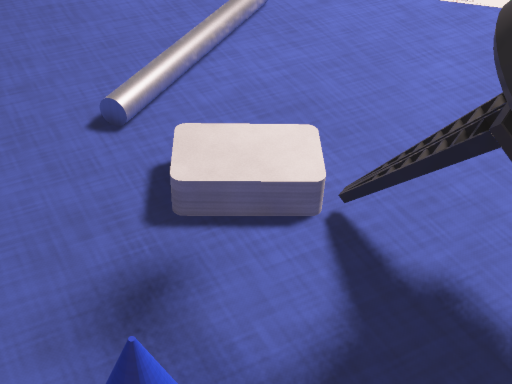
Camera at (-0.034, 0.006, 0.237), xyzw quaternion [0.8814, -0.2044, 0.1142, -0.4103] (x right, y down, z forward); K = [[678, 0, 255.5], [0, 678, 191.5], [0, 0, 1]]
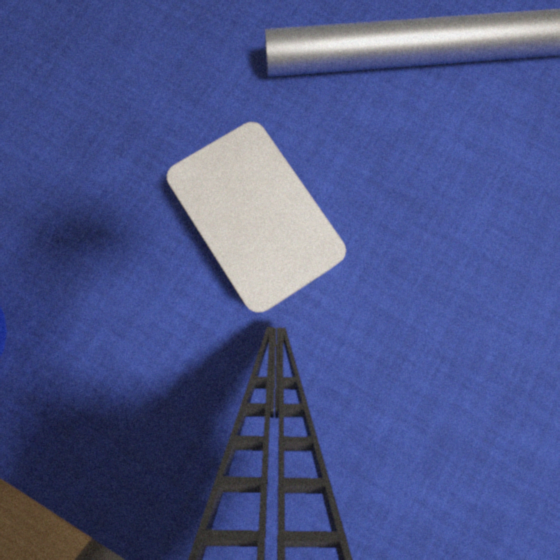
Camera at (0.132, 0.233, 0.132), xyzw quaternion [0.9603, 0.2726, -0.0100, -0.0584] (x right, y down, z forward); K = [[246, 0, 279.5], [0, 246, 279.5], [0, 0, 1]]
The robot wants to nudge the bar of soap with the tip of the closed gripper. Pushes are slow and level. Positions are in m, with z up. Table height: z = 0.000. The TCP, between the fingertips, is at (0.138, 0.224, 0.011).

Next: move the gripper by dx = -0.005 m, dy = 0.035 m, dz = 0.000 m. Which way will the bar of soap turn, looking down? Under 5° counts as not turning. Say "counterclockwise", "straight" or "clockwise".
counterclockwise
